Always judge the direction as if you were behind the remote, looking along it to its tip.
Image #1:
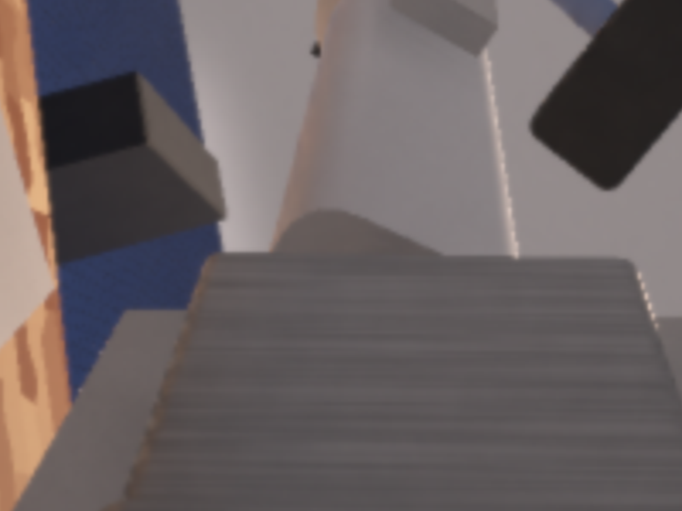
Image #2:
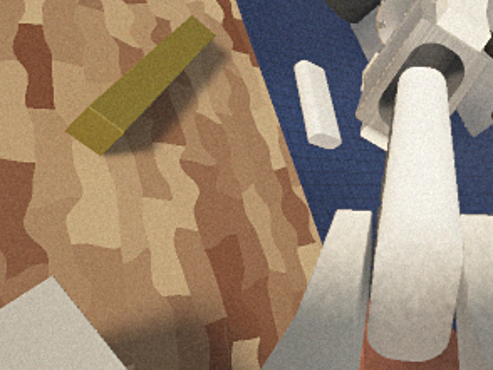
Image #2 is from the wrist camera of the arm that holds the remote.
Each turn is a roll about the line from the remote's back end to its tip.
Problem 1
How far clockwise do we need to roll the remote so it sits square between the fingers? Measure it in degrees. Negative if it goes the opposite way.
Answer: -4
